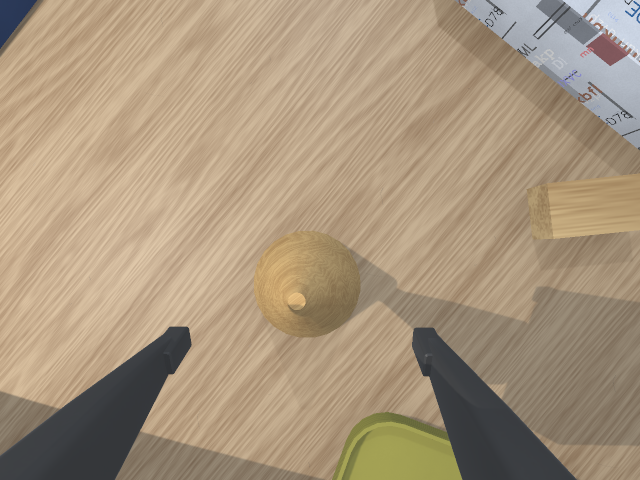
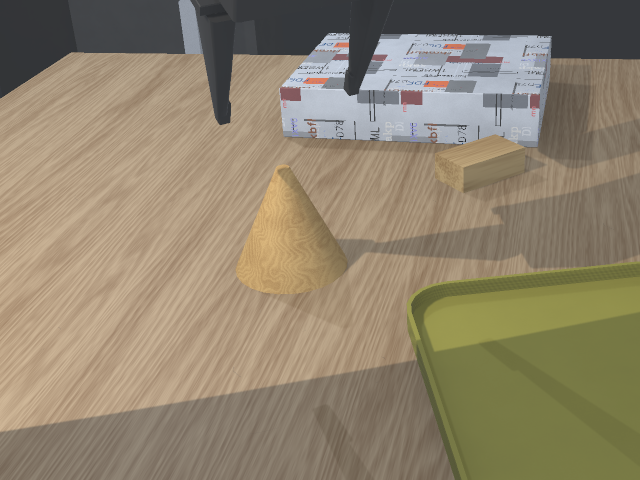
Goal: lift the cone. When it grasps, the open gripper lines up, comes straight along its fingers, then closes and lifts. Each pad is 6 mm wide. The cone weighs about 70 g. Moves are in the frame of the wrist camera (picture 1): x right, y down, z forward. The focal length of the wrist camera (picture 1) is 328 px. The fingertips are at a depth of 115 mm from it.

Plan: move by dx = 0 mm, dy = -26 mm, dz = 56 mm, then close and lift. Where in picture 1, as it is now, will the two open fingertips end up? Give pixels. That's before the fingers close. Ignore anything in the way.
(231, 255) and (381, 255)

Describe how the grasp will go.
The fingers miss it, and close on air.

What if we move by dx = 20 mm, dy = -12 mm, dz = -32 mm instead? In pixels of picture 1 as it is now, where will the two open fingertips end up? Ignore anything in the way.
(221, 325) and (527, 327)

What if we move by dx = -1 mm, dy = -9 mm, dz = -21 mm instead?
(158, 327) and (427, 328)
